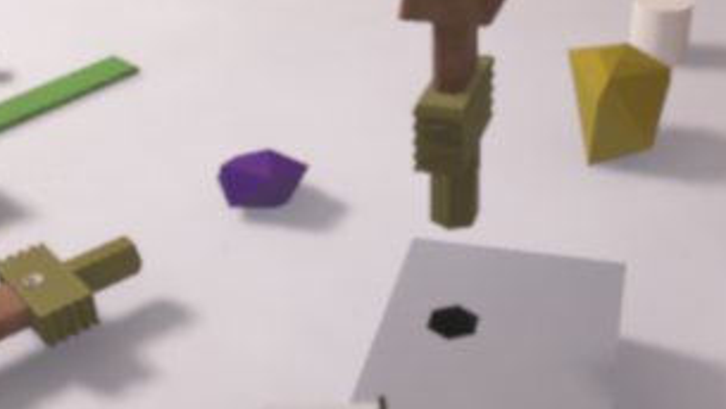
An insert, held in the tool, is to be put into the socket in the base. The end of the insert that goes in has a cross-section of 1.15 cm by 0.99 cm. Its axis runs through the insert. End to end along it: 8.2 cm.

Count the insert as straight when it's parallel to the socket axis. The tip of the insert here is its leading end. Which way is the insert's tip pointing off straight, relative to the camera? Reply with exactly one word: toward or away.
toward

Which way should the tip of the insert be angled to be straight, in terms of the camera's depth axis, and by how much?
Away from the camera, 4°

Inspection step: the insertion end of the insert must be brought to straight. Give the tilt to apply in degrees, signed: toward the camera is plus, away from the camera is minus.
-4°
